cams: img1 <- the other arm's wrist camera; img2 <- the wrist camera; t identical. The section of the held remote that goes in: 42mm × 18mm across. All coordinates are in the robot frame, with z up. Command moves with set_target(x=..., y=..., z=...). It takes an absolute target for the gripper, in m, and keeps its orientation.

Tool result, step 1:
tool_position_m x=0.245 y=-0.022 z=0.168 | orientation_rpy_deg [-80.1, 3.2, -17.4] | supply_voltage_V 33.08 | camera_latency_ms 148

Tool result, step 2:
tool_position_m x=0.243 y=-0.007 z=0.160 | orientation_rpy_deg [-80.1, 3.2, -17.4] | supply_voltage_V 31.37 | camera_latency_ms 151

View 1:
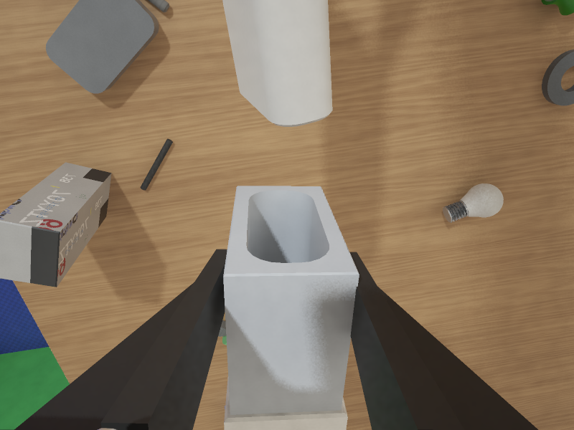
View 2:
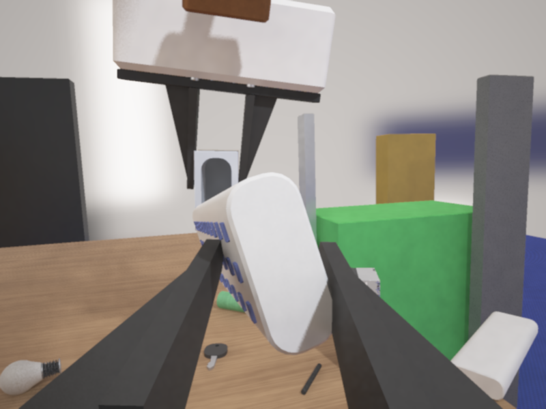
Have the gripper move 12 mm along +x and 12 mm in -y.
set_target(x=0.255, y=-0.019, z=0.160)
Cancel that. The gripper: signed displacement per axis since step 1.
x=-0.002 y=0.015 z=-0.008
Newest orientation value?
[-80.1, 3.2, -17.4]
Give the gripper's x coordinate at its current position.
0.243
